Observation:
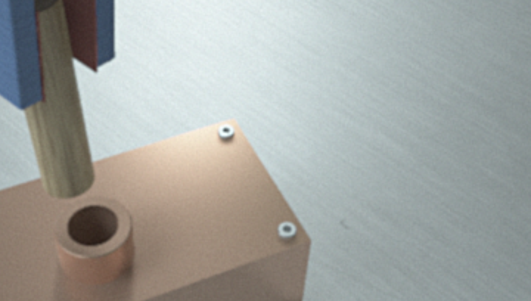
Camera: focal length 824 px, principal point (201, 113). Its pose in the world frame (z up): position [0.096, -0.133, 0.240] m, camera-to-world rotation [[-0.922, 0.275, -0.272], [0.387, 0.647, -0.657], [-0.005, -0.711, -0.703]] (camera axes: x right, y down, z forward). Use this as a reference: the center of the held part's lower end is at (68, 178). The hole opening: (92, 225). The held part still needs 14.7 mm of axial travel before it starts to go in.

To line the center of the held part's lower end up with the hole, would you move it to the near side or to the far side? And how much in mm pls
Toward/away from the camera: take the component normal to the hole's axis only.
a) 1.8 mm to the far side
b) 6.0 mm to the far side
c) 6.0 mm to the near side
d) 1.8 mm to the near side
c

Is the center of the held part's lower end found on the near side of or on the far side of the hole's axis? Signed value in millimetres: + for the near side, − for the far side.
-6.0

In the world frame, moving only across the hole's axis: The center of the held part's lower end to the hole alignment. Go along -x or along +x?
-x

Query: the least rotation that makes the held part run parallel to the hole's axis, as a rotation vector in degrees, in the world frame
[-1, -1, 0]

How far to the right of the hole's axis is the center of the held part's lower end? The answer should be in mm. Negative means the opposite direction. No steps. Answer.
-4.4

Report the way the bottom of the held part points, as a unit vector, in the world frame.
[-0.02, 0.03, -1.00]

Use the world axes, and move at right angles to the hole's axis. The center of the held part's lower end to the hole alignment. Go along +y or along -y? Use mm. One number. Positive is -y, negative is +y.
-6.7

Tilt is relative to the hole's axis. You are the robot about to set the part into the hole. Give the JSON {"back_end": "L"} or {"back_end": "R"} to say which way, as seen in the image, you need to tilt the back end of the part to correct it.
{"back_end": "R"}

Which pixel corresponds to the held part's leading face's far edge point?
(65, 160)

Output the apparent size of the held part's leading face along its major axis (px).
53 px

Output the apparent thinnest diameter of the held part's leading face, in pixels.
38 px

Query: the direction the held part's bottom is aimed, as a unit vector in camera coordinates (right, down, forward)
[0.04, 0.72, 0.69]

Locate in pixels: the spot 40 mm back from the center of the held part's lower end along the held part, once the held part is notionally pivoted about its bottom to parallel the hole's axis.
(49, 70)

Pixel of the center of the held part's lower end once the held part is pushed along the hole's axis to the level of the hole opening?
(74, 212)
